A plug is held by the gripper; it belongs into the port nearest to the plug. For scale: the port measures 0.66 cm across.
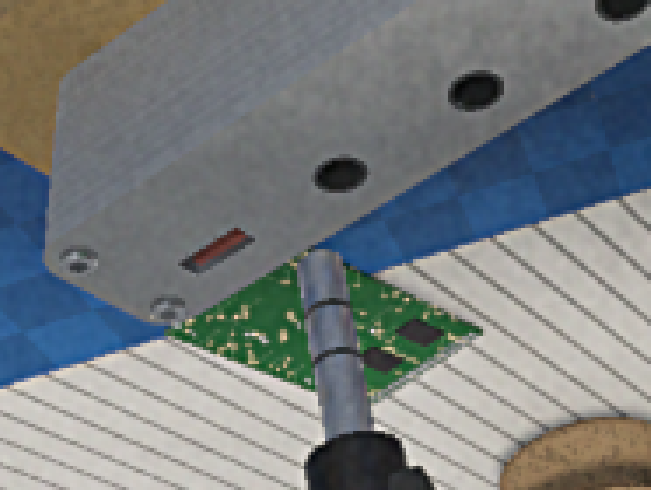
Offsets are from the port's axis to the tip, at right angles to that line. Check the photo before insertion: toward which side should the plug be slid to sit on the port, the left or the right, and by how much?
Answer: The right, 4.7 mm
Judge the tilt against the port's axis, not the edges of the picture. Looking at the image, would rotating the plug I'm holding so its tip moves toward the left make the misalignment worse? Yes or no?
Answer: Yes
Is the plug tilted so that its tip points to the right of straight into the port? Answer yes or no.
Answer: no
